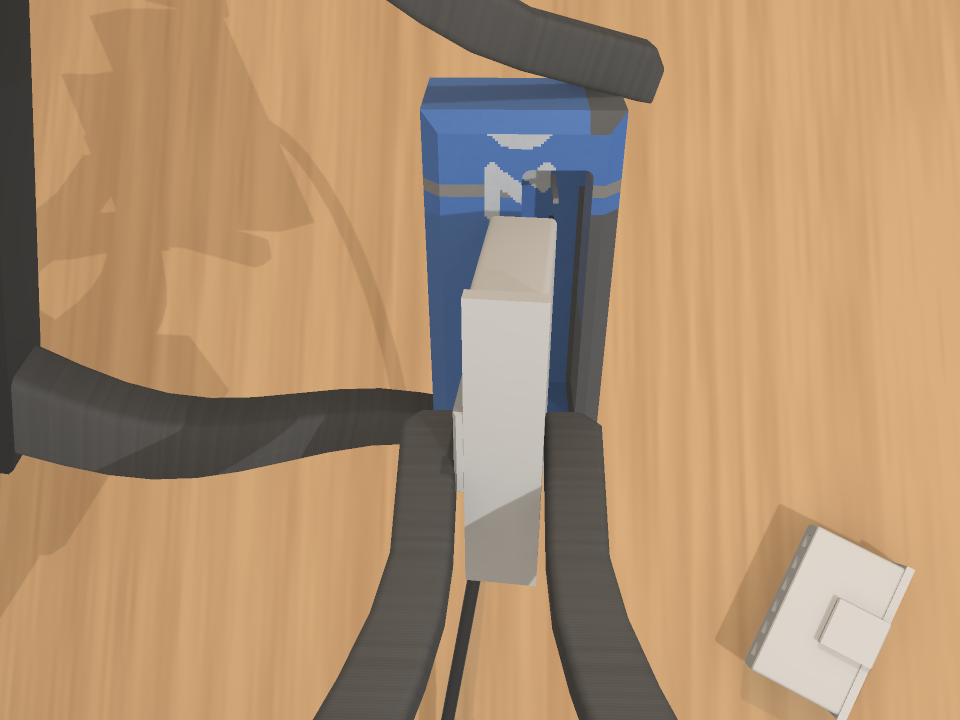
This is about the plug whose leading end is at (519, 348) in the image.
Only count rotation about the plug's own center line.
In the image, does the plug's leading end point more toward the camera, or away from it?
away
